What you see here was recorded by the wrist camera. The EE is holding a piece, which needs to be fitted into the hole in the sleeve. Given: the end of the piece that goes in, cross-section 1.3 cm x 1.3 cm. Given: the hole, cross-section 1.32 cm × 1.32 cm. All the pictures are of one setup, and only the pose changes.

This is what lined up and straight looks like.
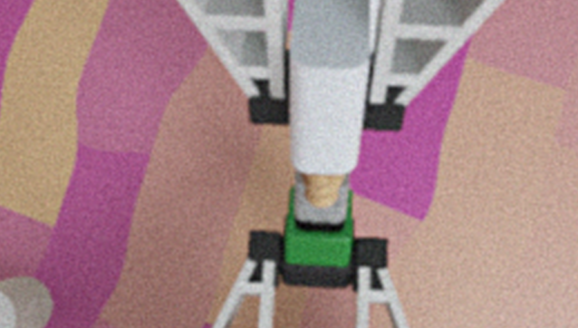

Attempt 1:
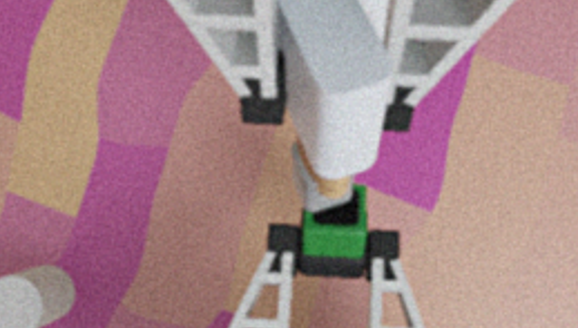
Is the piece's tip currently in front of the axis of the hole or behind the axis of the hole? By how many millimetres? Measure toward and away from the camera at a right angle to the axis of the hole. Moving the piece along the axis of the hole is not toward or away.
In front, 2.6 mm
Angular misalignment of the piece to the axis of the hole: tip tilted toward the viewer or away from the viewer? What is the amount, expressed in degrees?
Away, 6.7°
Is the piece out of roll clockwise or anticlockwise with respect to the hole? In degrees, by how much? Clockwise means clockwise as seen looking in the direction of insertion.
Anticlockwise, 23.9°
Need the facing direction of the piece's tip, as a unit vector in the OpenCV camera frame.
[0.00, 0.43, 0.90]
